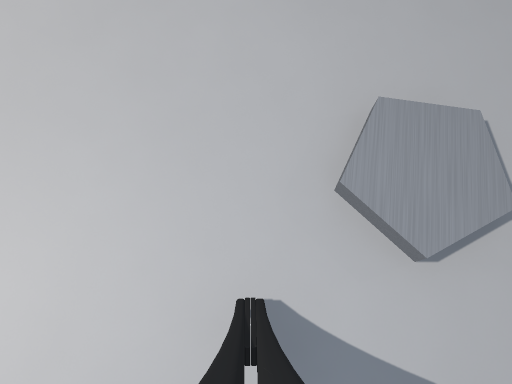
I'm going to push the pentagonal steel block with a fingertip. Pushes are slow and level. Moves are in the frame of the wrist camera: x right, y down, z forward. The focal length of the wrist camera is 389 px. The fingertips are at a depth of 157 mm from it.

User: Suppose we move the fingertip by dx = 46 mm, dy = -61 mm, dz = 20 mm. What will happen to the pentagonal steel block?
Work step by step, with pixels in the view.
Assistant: The push goes from (250, 305) to (351, 158).
In the view, it goes mostly up.
The center of mass is at (422, 172).
The push's line passes left of the center of mass.
Pushing up, left of the center of mass, turns it clockwise.
Answer: It slides, and turns clockwise by about 20° (seen from above).
